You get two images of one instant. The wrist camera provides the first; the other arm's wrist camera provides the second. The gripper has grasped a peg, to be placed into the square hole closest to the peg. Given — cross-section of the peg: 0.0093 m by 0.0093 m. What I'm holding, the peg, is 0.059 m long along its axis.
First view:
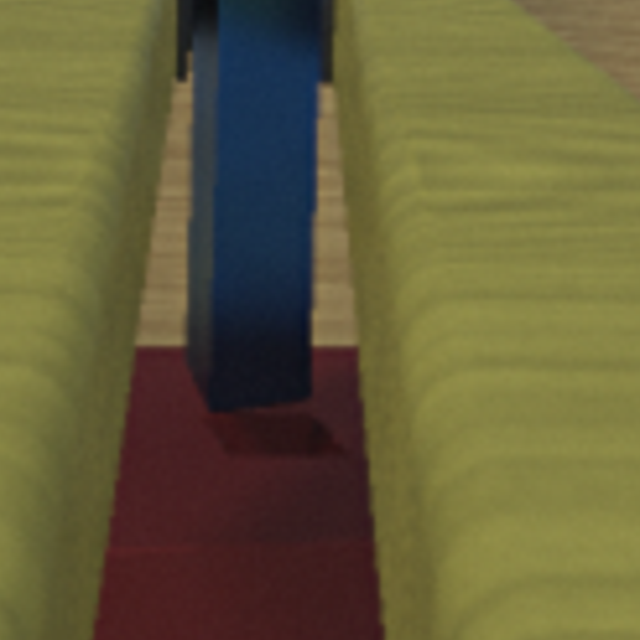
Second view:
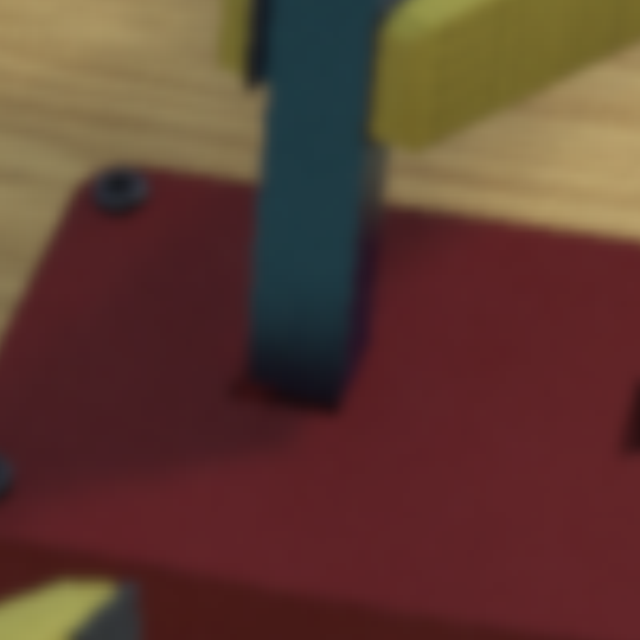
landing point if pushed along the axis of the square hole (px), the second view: [311, 390]
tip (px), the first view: [246, 385]
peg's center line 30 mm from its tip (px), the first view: [255, 55]
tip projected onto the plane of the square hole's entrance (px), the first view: [242, 423]
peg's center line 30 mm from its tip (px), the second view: [330, 106]
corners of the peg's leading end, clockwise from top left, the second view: [280, 330], [361, 352], [336, 405], [252, 383]
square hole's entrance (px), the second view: [298, 365]
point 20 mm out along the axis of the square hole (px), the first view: [295, 198]
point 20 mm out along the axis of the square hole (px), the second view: [276, 215]
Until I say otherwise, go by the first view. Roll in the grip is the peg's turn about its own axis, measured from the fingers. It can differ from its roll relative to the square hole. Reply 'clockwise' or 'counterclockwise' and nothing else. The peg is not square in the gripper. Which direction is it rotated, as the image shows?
counterclockwise
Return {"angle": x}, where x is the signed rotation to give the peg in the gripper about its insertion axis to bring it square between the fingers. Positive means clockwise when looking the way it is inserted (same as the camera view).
{"angle": 15}
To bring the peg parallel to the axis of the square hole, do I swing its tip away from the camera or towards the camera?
towards
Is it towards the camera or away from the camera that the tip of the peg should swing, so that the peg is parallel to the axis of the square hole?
towards
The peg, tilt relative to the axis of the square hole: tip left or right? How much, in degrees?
right, 4 degrees
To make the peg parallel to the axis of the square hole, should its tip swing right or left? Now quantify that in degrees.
left, 4 degrees
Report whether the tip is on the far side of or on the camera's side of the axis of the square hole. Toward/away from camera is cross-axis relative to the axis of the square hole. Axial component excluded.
far side
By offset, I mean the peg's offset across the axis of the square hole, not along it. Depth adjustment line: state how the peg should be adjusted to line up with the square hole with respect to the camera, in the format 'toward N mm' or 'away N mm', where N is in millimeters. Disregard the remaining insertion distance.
toward 2.1 mm
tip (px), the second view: [307, 367]
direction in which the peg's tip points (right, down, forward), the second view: [-0.20, 0.84, 0.50]
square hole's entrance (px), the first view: [274, 434]
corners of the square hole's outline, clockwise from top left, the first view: [201, 415], [312, 413], [350, 454], [233, 456]
